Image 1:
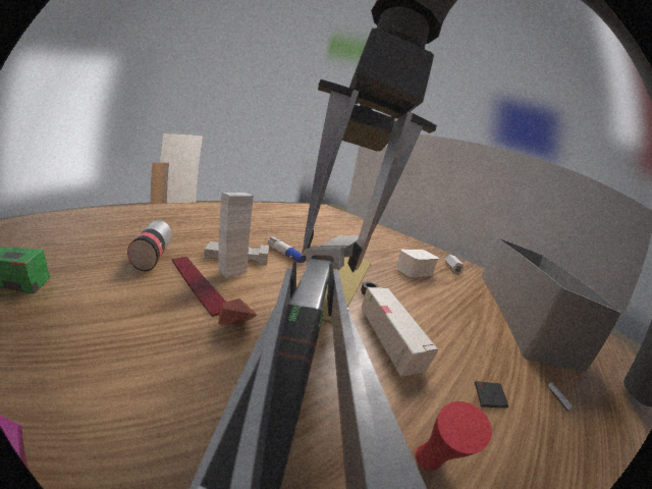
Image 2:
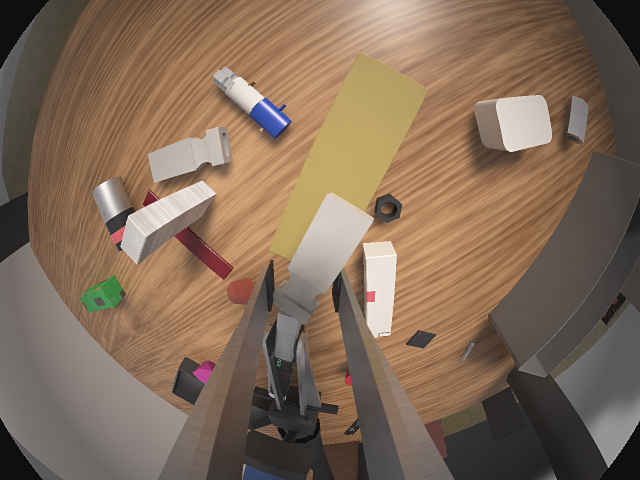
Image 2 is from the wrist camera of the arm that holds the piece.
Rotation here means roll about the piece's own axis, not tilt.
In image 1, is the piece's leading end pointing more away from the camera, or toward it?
Toward
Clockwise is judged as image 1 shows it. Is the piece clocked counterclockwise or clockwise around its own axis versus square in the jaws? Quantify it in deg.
Counterclockwise, 24°
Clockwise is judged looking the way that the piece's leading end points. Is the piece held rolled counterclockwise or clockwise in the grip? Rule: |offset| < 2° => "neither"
Clockwise
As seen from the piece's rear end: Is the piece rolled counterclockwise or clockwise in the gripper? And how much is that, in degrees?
Clockwise, 24°
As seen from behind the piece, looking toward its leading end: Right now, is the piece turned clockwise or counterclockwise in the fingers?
Clockwise
